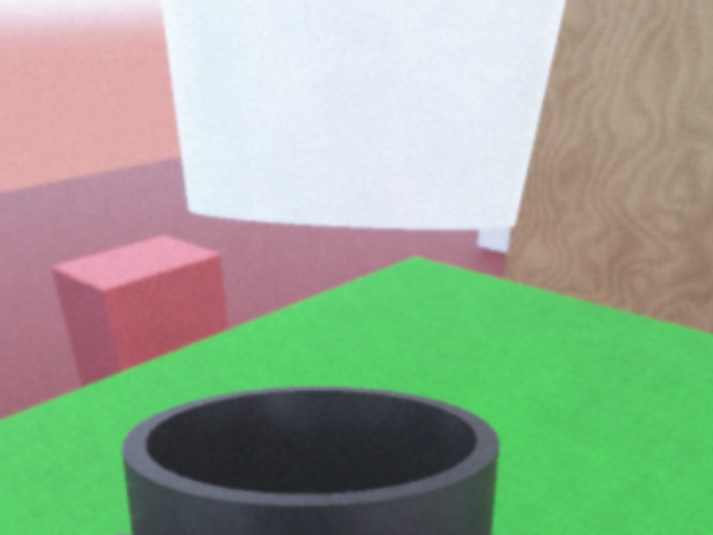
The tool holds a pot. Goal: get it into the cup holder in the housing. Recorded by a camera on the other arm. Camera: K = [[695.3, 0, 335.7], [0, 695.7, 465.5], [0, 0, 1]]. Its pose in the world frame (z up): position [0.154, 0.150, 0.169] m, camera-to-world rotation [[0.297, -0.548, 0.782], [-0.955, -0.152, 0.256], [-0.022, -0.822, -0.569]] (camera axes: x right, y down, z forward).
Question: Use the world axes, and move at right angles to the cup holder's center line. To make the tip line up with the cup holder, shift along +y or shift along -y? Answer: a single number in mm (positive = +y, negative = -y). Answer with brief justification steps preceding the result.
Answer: Move right ≈ -5.6 mm, along [0.30, -0.95, -0.02]
Move farther from the camera ≈ -7.2 mm, along [0.92, 0.30, -0.24]
y: -5.6 × -0.95 + -7.2 × 0.3 = 3.2 mm
Answer: 3.2
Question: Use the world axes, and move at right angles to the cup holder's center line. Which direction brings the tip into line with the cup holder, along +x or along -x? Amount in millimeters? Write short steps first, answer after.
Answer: Move right ≈ -5.6 mm, along [0.30, -0.95, -0.02]
Move farther from the camera ≈ -7.2 mm, along [0.92, 0.30, -0.24]
x: -5.6 × 0.3 + -7.2 × 0.92 = -8.3 mm
Answer: -x, 8.3 mm
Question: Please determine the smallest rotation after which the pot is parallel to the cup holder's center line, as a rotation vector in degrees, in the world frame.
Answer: [-3, 1, 1]
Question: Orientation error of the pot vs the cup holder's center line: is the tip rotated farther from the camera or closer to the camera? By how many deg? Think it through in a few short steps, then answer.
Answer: Tip at [352, 215]
20 mm back along its center line: [360, 44]
If it were straight, that would be at [352, 45]
The difference has a component of 1.3 px closer to the camera
At about 1.72 px/mm, that's 1.3 / 1.72 = 0.8 mm
Its rear end leans asin(0.8 / 20) = 2° that way, so its tip points farther from the camera
Answer: farther, 2°
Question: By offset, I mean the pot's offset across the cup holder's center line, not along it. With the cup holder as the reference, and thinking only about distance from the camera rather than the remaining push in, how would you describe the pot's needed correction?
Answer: Closer to the camera
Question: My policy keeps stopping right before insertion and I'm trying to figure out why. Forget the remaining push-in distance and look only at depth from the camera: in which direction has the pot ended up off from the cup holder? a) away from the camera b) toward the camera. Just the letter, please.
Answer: a
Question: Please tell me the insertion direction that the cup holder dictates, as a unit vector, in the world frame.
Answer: [-0.24, -0.05, -0.97]
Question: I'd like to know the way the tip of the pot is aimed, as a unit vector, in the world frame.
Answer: [-0.21, 0.00, -0.98]
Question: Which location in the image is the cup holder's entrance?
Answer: [312, 431]
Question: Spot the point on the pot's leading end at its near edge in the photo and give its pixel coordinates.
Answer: [357, 226]
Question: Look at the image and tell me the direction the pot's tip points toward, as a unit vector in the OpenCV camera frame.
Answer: [-0.04, 0.92, 0.39]
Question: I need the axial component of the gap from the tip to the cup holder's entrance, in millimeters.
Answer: 28.4 mm
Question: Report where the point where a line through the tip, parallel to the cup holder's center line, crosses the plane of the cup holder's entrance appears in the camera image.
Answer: [351, 416]
